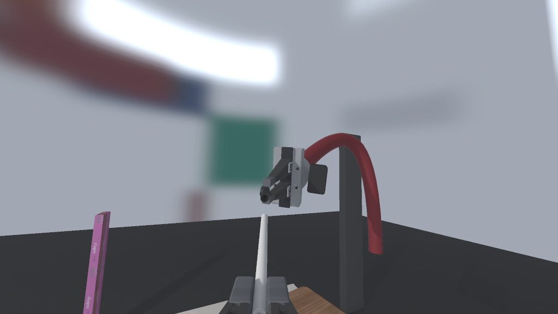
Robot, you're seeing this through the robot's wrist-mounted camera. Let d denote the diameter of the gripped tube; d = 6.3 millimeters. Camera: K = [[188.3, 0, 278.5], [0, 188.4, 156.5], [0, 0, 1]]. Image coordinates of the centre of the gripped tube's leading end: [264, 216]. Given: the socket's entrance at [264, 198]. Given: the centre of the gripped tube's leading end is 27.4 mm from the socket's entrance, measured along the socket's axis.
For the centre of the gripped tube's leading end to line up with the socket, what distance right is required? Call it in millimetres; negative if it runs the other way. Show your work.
Leading end at [264, 216], socket at [264, 198]
Gap along the axis ≈ 27.4 mm
Pushed straight in, it lands at [265, 206]
Its miss has a component of 1.1 px right
Scale that way ≈ 0.89 px/mm
Offset = 1.1 / 0.89 = 1.2 mm
Final answer: -1.2
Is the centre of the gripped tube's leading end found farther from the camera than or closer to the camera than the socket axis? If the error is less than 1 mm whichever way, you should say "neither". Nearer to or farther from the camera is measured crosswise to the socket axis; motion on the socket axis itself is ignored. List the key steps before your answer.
Leading end at [264, 216], socket at [264, 198]
Gap along the axis ≈ 27.4 mm
Pushed straight in, it lands at [265, 206]
Its miss has a component of 8.3 px farther from the camera
Scale that way ≈ 0.87 px/mm
Offset = 8.3 / 0.87 = 9.5 mm
Final answer: farther
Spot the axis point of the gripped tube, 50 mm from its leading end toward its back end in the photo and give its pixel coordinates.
[263, 244]
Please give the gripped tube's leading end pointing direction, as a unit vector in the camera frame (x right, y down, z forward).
[-0.05, -0.09, 0.99]
